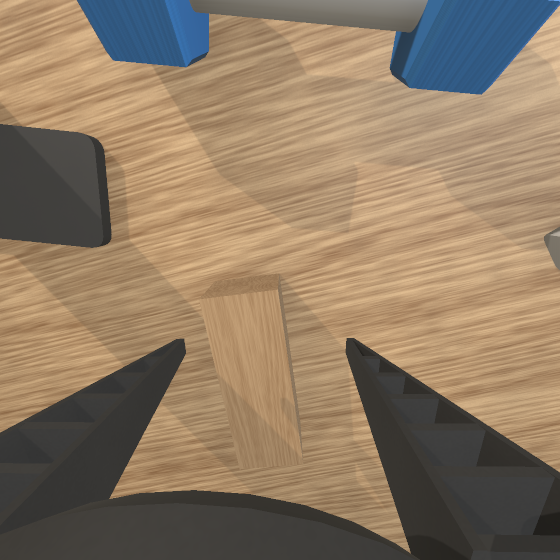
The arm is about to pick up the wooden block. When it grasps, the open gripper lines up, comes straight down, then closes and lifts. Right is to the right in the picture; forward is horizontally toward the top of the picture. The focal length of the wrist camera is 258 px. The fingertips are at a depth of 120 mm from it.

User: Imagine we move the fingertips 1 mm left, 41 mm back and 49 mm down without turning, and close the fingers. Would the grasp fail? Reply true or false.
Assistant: false

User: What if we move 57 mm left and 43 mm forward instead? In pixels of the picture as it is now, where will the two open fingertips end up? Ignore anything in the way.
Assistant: (41, 255) and (216, 253)

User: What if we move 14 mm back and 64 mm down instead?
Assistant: (220, 316) and (324, 315)

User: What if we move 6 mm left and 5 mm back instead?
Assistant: (173, 356) and (332, 355)

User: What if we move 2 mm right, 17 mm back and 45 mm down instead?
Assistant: (215, 332) and (331, 331)
